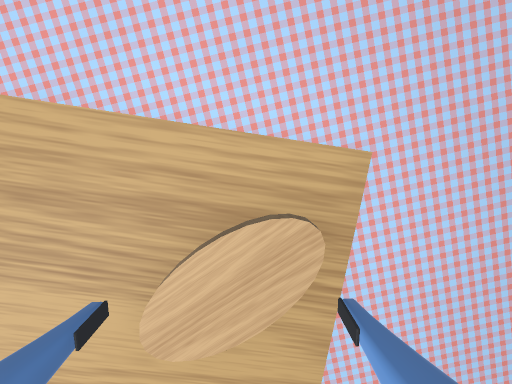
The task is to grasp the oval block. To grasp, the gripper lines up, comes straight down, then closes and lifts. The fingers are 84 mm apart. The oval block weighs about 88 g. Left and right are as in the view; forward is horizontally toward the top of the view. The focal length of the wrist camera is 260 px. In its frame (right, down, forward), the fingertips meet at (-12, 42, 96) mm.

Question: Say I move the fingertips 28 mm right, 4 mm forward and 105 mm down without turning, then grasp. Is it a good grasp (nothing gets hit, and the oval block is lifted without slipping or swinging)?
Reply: No
